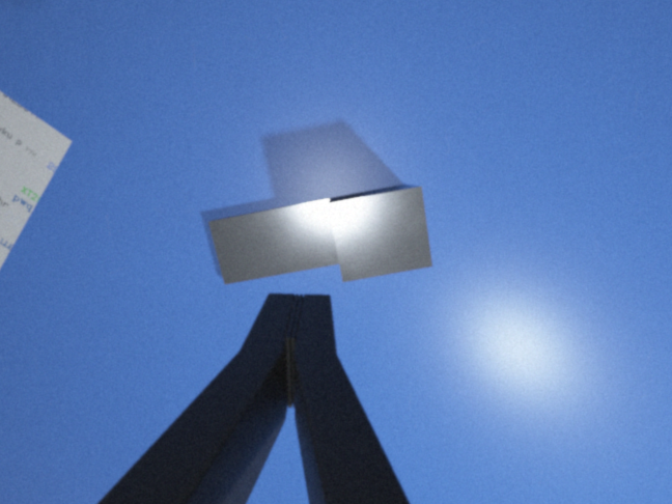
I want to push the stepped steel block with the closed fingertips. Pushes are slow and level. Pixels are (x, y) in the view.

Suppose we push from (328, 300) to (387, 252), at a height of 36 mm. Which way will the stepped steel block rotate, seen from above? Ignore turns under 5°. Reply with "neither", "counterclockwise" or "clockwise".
counterclockwise
